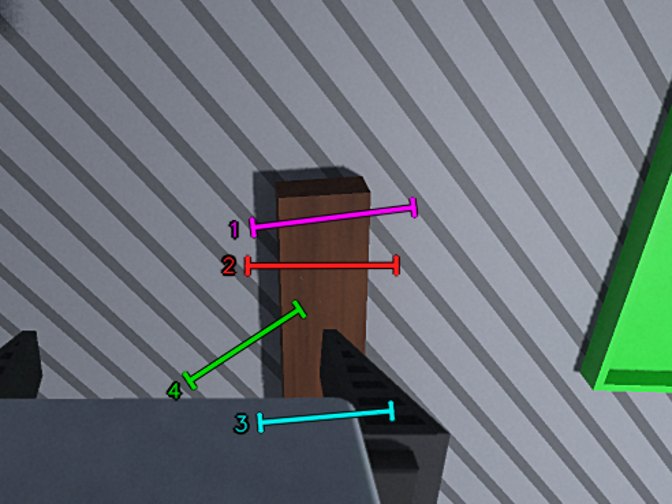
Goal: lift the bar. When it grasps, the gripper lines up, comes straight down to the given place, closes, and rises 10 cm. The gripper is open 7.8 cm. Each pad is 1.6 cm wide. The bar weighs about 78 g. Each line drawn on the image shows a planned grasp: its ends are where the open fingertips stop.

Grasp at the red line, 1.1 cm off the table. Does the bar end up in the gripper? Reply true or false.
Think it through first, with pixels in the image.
Open fingertips: (247, 265) and (396, 265)
Way in: clear.
The fingers overlap it by 0.9 cm from their tips.
Width at the pads: 4.5 cm
Once gripped, the pads press on it head-on.
Weight: about 78 g
Center of mass: (321, 311), 3.0 cm horizontally from the middle of where it's gripped
The pads can hold that.
Answer: true
